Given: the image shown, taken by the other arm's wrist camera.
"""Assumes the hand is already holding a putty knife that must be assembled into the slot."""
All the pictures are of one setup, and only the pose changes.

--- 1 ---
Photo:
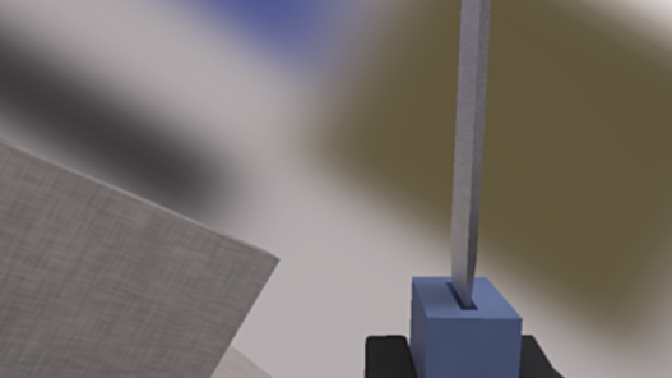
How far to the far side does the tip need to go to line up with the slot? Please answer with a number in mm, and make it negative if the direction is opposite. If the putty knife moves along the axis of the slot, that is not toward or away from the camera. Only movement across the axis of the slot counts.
0.0
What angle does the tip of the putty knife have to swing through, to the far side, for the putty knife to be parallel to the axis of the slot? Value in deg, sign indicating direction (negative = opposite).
0.0
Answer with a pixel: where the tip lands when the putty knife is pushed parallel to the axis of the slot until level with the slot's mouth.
(460, 294)
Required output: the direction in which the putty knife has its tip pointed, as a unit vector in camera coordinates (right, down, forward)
[0.00, 0.97, 0.25]
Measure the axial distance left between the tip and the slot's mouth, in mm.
0.1

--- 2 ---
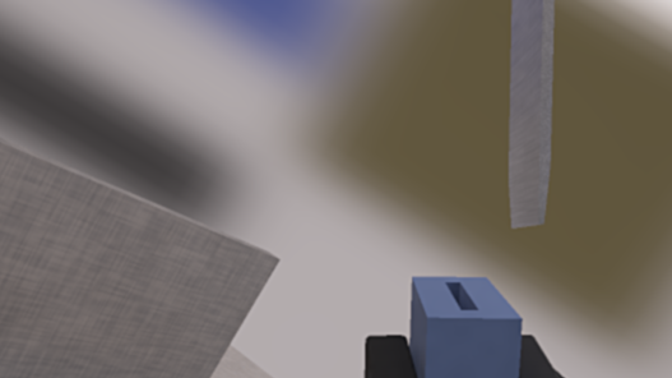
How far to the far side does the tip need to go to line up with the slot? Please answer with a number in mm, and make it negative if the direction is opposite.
12.2
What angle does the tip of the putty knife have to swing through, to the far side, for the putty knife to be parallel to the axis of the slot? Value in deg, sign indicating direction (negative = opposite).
8.0
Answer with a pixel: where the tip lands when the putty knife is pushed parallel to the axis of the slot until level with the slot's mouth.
(520, 312)
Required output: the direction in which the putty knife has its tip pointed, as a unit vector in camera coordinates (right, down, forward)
[0.01, 0.99, 0.11]
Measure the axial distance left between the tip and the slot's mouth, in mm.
13.4

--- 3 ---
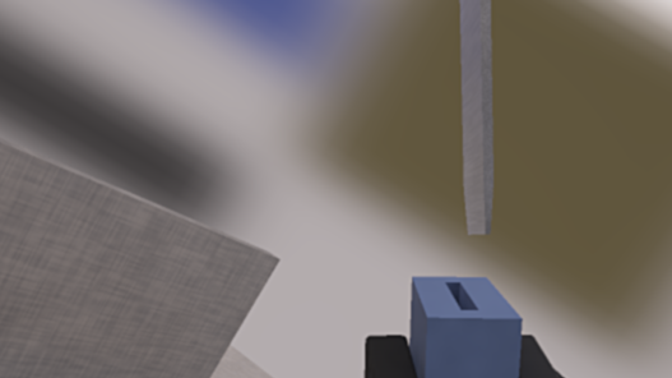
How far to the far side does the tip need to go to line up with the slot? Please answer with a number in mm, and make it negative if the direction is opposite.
2.6
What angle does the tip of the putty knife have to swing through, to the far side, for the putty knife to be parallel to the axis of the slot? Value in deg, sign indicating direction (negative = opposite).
6.8
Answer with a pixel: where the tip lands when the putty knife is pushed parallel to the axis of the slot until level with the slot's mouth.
(474, 298)
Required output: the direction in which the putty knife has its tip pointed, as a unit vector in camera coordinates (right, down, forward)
[0.04, 0.99, 0.12]
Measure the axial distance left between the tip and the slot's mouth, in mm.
10.7

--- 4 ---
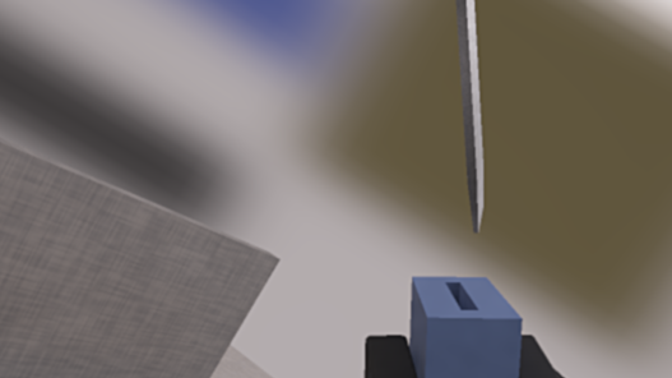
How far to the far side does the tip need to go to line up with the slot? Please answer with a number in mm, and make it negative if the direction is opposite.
-0.7
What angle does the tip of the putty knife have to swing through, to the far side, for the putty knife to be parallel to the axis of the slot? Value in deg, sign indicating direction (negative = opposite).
-6.0
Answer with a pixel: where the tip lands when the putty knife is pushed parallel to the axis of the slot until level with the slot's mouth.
(474, 294)
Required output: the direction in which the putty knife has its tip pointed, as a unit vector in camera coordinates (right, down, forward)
[0.13, 0.94, 0.33]
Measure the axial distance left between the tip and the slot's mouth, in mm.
12.9

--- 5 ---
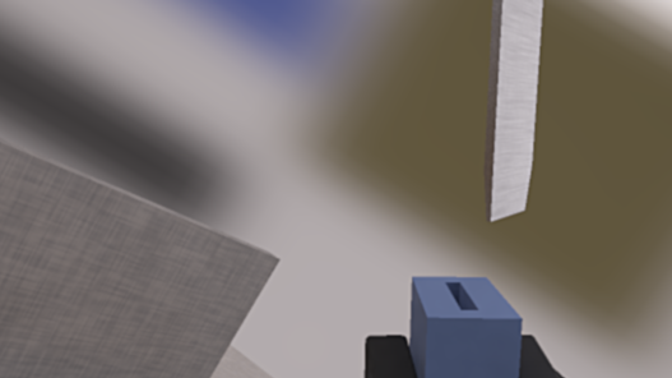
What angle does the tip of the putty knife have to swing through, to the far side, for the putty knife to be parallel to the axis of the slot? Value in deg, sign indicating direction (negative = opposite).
-0.1
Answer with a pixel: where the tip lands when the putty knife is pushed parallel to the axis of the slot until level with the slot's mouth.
(501, 295)
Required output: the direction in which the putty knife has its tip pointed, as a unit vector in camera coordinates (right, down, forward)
[0.00, 0.97, 0.25]
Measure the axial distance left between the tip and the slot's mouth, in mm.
13.6

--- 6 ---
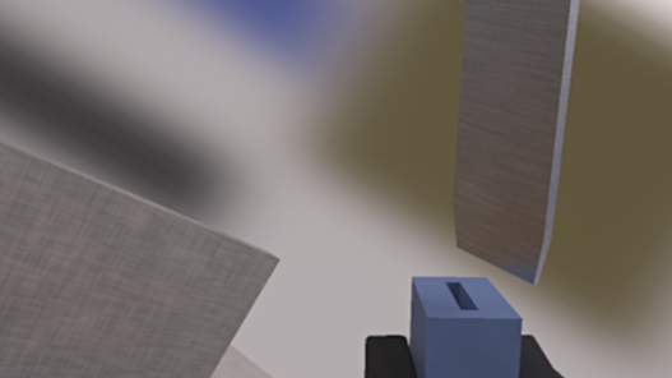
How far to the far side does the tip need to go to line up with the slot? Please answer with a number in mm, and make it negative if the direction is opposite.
1.0
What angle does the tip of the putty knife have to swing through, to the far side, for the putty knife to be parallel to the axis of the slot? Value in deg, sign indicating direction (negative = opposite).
-11.6
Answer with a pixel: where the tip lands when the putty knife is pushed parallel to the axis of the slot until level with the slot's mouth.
(492, 297)
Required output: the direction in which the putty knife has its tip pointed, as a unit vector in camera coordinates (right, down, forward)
[0.02, 0.90, 0.44]
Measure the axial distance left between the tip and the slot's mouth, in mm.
5.6

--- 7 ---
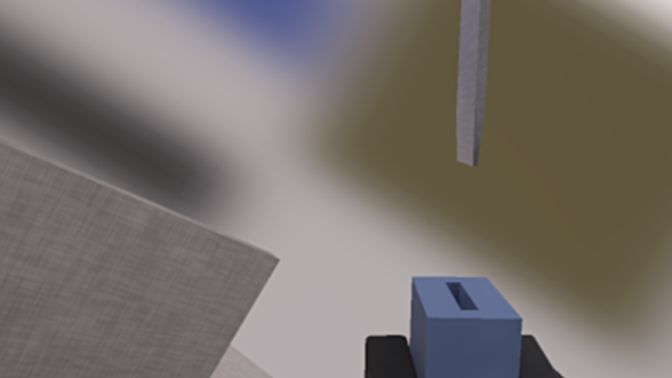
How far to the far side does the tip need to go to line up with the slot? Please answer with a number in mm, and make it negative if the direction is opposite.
0.2
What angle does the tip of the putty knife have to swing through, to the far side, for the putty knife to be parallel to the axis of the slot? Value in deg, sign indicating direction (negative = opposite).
0.1
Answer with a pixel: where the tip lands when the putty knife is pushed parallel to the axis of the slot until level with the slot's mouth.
(460, 295)
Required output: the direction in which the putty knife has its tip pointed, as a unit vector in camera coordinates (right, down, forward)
[0.00, 0.97, 0.25]
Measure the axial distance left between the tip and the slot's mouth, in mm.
22.1

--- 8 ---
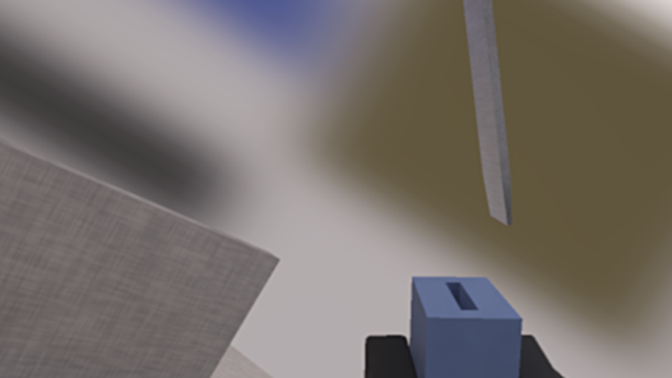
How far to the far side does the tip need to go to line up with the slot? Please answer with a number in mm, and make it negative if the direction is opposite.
-14.1
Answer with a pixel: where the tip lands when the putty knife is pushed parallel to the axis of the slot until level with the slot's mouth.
(496, 281)
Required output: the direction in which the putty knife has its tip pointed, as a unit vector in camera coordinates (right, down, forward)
[0.16, 0.96, 0.22]
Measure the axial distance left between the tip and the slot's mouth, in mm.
11.5
